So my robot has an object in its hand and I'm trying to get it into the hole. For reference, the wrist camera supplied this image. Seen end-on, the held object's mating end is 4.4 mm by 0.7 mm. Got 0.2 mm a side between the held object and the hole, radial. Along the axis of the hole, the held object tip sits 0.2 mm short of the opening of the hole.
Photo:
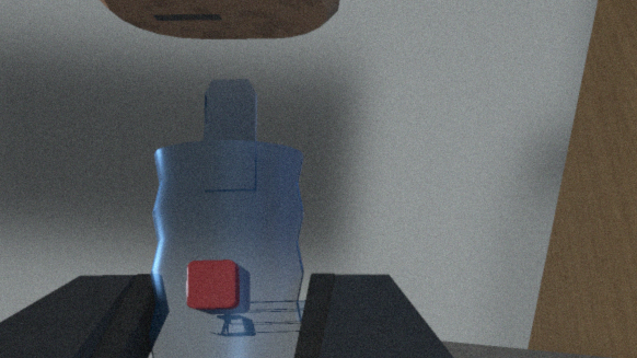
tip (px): (231, 80)
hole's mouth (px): (187, 17)
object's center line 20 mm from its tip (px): (227, 310)
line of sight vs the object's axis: 67.8°
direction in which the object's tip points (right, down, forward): [-0.03, -0.98, 0.17]
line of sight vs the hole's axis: 66.8°
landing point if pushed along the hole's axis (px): (231, 78)

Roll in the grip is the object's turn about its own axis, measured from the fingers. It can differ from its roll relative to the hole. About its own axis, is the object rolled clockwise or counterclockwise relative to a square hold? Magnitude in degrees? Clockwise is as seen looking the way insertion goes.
0.0°

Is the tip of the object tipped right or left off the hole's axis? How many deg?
left, 0.5°

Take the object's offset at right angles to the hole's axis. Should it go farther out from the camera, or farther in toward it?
Farther in toward the camera, 12 mm.

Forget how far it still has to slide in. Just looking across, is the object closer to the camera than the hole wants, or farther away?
farther away

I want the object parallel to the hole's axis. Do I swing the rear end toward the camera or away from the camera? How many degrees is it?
away, 3.0°
